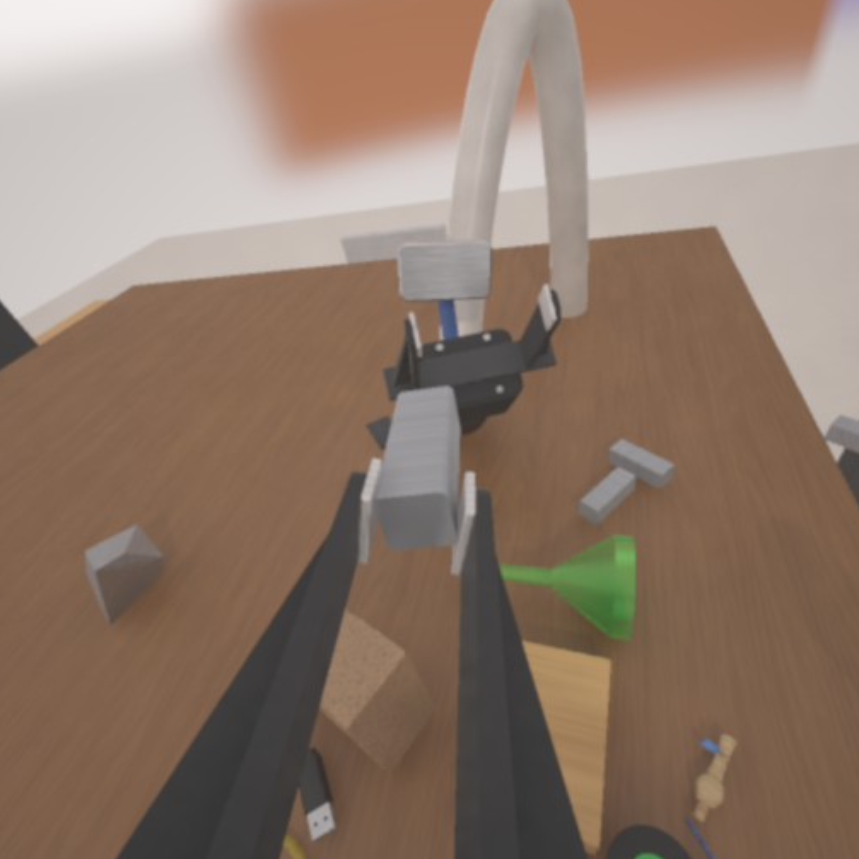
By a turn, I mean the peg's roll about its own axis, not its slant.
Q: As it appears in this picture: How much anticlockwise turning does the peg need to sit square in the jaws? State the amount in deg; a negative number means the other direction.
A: -18

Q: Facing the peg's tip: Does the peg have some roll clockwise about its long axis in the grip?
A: yes

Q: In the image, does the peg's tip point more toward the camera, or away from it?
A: away

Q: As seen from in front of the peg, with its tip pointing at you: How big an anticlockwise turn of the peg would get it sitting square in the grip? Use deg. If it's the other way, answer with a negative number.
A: 18
